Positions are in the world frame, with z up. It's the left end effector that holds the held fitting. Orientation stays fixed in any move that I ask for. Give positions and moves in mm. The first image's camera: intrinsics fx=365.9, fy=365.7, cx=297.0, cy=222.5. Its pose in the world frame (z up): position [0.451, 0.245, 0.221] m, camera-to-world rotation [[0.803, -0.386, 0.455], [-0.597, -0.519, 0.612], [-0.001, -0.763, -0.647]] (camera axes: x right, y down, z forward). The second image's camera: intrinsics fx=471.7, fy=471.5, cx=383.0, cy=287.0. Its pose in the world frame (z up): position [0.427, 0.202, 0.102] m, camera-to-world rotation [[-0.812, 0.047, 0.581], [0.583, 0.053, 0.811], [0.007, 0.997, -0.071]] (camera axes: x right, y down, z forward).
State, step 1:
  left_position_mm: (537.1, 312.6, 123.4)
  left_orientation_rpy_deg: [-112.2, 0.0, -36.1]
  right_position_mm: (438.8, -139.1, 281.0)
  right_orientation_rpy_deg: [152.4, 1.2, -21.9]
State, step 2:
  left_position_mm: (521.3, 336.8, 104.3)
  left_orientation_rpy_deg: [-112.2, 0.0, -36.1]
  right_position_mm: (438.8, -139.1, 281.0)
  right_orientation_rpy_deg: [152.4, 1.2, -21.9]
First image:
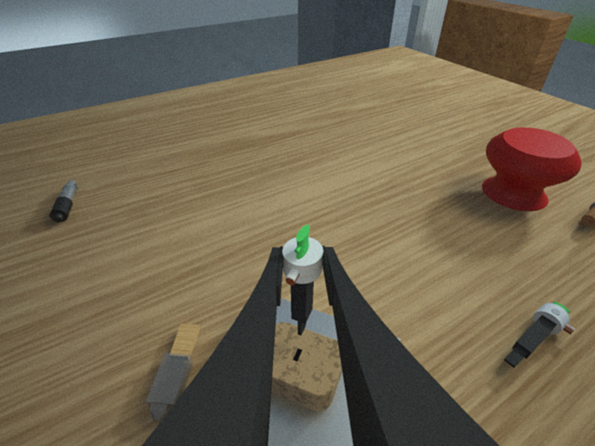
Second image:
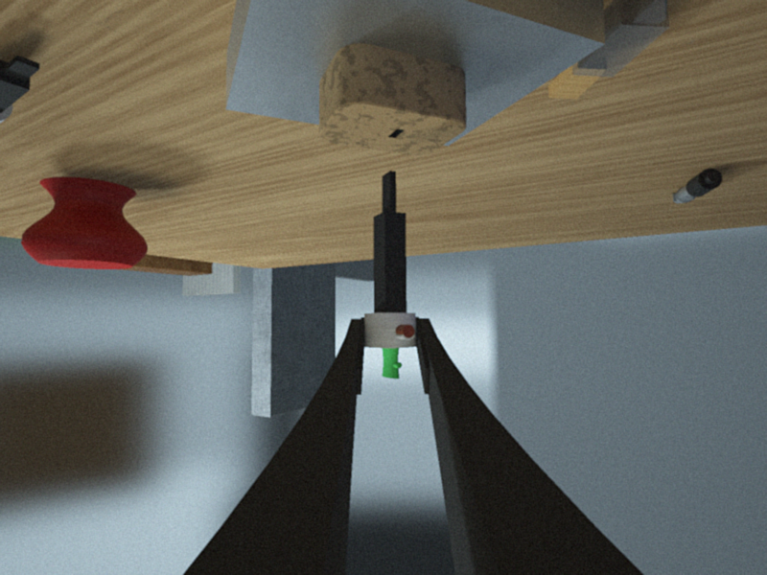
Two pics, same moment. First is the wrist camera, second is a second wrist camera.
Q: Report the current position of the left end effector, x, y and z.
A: (521.3, 336.8, 104.3)
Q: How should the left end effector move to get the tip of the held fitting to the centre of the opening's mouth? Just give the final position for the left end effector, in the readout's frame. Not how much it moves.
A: (514.8, 331.8, 93.2)
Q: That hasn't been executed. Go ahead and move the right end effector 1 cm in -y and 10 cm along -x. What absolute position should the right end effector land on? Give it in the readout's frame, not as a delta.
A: (338.8, -149.1, 281.0)
